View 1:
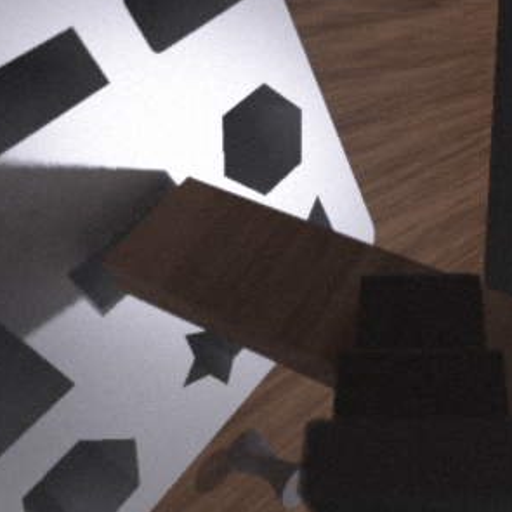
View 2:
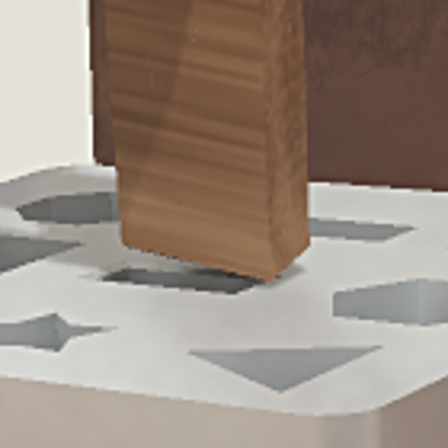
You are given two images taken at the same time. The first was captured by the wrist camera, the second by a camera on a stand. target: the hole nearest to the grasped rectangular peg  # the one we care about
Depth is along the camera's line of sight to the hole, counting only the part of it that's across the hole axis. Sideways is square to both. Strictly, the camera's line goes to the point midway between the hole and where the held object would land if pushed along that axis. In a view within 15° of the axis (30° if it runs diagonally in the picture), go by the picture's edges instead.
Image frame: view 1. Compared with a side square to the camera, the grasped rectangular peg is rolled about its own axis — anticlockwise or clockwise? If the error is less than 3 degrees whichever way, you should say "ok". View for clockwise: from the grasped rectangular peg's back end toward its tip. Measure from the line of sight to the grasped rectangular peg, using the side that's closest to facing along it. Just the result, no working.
clockwise
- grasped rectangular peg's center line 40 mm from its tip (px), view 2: [203, 22]
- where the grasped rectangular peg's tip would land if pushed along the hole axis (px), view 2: [215, 274]
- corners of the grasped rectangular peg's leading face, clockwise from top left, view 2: [126, 246], [163, 216], [304, 250], [269, 282]
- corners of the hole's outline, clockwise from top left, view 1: [69, 276], [169, 194], [194, 230], [103, 311]
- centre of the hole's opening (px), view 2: [178, 276]
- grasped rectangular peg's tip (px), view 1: [155, 231]
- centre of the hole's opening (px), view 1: [136, 251]
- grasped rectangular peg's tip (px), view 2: [215, 248]

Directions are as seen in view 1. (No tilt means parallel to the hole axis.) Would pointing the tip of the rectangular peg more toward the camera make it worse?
Yes

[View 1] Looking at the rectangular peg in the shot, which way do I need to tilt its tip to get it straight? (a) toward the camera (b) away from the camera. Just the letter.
b
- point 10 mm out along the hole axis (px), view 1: [160, 263]
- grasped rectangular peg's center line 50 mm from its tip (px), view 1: [337, 308]
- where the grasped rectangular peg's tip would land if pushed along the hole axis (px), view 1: [145, 227]

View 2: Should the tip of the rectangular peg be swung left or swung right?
It should be swung left.
